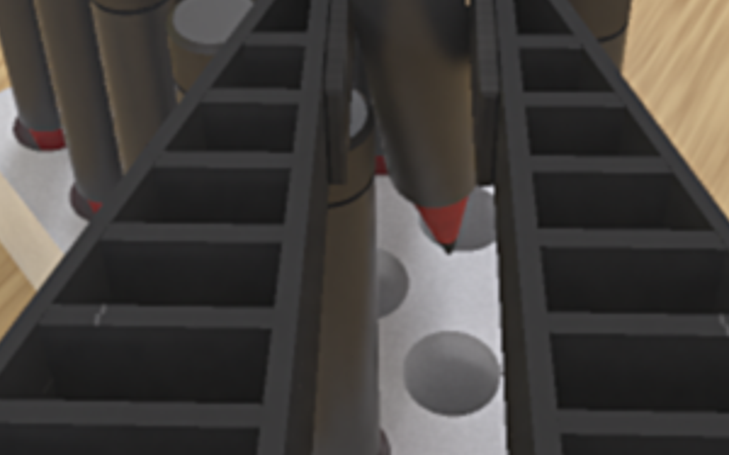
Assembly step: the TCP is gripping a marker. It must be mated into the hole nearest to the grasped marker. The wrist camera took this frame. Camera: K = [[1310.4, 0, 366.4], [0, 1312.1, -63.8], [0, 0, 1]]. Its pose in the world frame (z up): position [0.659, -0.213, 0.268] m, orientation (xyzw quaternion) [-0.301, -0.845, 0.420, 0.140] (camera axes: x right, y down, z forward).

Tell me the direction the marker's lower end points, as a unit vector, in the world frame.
[-0.24, -0.14, -0.96]
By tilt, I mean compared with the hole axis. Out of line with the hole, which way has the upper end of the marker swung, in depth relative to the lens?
Toward the lens
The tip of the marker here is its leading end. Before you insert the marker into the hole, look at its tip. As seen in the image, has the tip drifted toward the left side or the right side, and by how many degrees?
The right side, 4 degrees
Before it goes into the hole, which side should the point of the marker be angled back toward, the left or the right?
It should be angled back toward the left.
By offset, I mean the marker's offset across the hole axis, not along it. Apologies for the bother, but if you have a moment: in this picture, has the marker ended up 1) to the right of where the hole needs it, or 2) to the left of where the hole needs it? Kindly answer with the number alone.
2
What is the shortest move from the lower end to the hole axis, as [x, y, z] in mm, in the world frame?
[0.0, 1.6, 0.0]
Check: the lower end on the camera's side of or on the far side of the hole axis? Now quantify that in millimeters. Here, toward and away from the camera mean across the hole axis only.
Far side, 1.2 mm
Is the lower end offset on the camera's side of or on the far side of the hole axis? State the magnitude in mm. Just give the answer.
Far side, 1.2 mm
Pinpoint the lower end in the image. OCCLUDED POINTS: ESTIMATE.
(448, 251)
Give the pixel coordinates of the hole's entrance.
(451, 372)
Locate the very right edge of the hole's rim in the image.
(501, 375)
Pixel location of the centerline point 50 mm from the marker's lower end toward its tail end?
(422, 83)
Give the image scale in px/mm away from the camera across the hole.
5.2
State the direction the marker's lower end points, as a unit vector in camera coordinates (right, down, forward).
[0.11, 0.60, 0.79]
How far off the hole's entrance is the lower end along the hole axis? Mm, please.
29.7 mm
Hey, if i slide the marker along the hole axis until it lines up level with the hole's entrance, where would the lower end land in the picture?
(445, 366)
